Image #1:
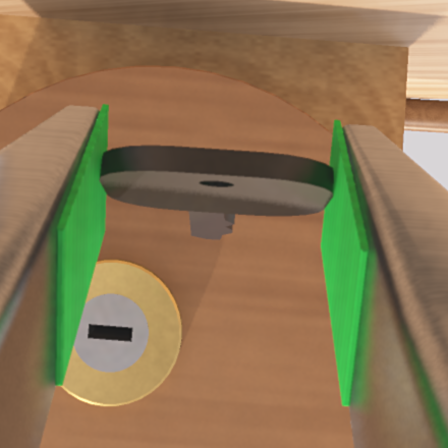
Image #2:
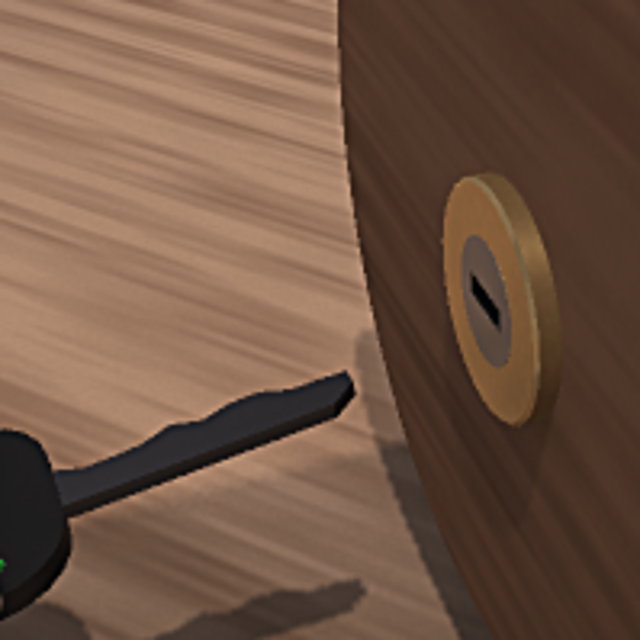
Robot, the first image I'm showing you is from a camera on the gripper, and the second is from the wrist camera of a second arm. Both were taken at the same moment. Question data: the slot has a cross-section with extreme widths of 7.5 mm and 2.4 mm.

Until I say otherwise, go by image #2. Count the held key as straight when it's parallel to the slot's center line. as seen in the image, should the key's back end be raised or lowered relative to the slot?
it should be raised.
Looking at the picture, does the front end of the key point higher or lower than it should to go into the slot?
higher
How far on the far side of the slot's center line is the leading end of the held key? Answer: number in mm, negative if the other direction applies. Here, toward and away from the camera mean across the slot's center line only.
+24
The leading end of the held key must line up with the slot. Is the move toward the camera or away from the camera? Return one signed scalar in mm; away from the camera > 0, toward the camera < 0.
-24
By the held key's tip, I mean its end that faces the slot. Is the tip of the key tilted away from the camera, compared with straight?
No
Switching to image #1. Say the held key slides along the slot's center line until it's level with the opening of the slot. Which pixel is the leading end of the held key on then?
(213, 231)
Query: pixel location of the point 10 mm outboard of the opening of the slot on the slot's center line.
(104, 342)
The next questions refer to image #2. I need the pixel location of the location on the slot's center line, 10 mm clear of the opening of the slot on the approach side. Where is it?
(387, 321)
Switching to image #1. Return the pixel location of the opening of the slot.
(110, 332)
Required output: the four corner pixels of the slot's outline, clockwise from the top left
(88, 323), (133, 327), (131, 341), (87, 338)
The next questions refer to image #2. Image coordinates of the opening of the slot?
(485, 301)
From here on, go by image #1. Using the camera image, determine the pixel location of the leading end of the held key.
(213, 233)
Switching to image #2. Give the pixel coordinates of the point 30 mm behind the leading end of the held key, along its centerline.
(80, 484)
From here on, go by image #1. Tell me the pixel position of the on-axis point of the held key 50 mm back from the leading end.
(216, 177)
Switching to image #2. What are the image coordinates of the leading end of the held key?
(351, 382)
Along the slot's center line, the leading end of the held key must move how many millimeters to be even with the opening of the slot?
9 mm
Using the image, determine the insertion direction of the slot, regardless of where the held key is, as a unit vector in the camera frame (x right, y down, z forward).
[0.94, -0.16, 0.30]
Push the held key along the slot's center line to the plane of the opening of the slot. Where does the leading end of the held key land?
(428, 366)
